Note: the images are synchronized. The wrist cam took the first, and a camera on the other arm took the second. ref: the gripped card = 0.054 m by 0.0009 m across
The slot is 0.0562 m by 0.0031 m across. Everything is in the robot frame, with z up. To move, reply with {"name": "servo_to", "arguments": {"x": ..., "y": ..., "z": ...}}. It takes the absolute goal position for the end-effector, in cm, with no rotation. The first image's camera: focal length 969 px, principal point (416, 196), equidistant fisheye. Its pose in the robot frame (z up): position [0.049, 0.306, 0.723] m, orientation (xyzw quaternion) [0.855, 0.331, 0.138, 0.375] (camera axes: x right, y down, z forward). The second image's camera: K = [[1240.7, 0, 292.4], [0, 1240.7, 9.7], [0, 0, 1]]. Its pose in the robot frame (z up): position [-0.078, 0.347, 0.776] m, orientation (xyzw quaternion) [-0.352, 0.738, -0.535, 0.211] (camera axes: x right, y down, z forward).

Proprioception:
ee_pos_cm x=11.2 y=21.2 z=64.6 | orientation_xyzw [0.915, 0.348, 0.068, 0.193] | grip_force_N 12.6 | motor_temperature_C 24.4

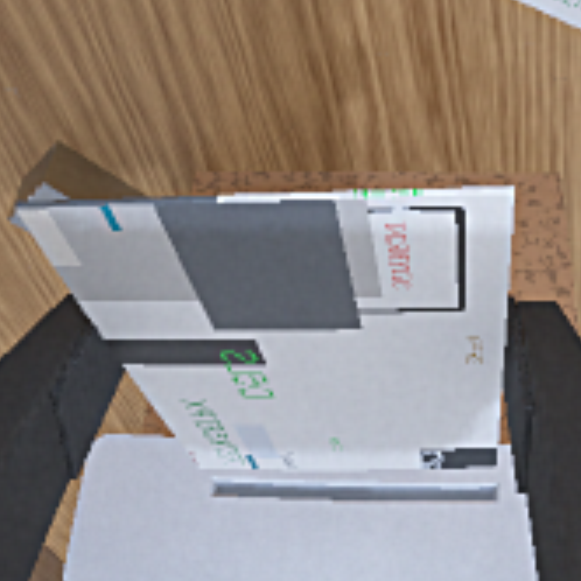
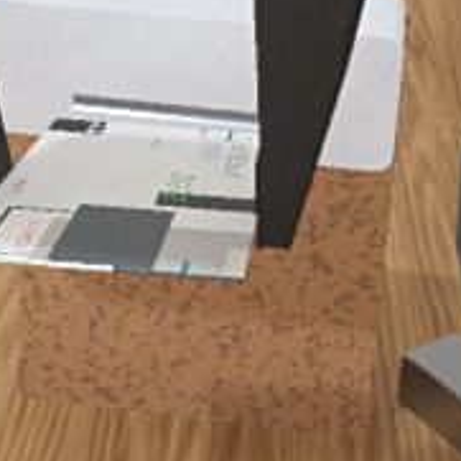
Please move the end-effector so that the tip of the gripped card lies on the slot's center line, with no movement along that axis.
{"name": "servo_to", "arguments": {"x": 11.2, "y": 21.2, "z": 64.2}}
